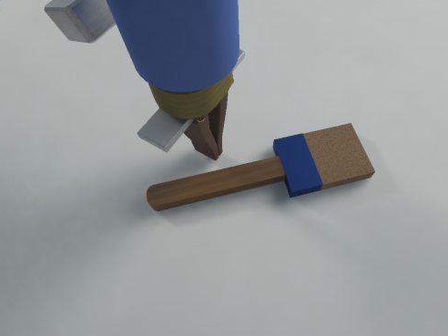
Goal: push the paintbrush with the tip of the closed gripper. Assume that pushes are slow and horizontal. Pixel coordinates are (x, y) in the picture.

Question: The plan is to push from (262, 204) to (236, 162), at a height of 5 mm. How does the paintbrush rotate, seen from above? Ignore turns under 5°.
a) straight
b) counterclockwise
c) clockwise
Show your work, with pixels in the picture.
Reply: In the picture, it goes mostly up.
The center of mass is at (281, 168).
The push's line passes left of the center of mass.
Pushing up, left of the center of mass, turns it clockwise.
Answer: c
